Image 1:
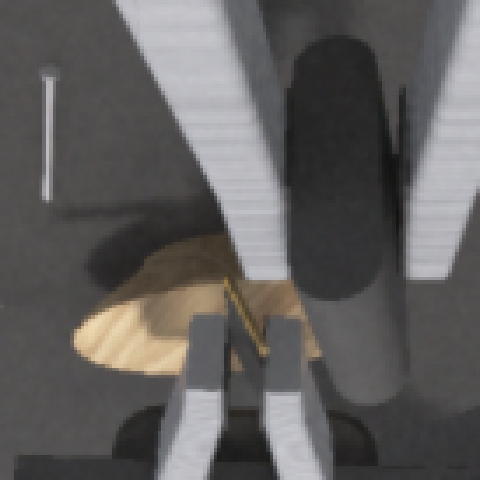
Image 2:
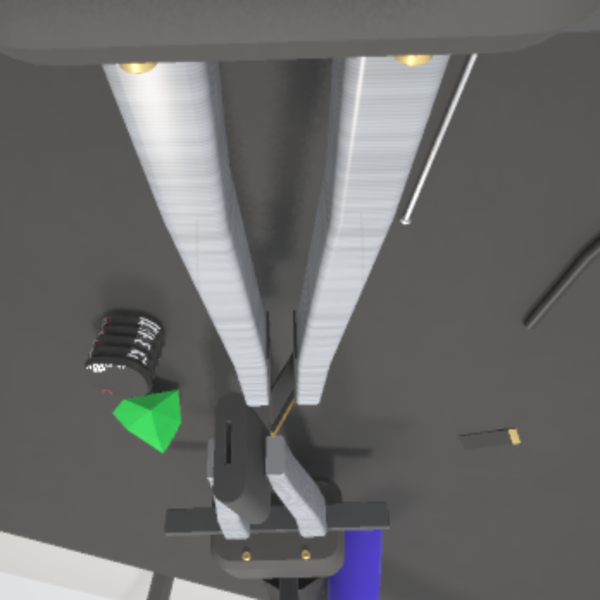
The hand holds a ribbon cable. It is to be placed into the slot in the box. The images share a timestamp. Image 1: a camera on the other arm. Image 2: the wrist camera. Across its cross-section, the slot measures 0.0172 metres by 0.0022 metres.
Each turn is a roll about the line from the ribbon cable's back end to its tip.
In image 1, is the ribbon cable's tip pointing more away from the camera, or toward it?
Toward
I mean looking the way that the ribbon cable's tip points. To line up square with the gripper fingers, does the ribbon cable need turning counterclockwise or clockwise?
Counterclockwise
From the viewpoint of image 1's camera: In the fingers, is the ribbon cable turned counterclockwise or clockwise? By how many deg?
Counterclockwise, 28 degrees
